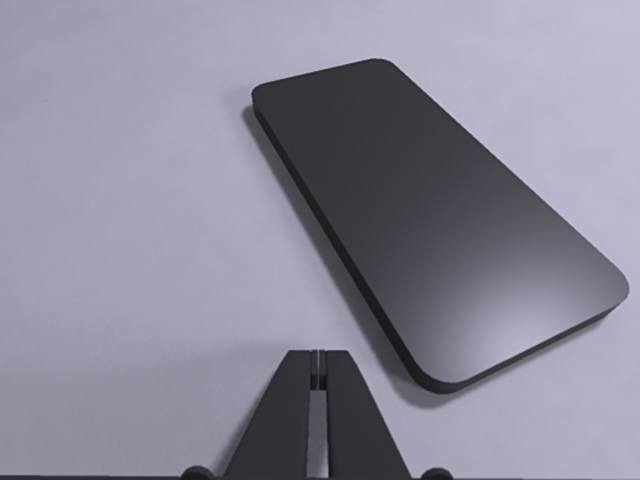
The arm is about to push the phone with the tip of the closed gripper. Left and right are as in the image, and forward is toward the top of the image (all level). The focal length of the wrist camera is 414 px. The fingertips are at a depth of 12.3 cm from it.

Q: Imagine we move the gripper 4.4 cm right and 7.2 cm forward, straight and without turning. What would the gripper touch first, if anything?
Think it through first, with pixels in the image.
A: Path of the gripper's tip: [318, 356] to [426, 187]
Height above the table: 0.5 cm to 0.5 cm
After 1.9 cm, a finger hits the phone at [377, 303].
Answer: The phone
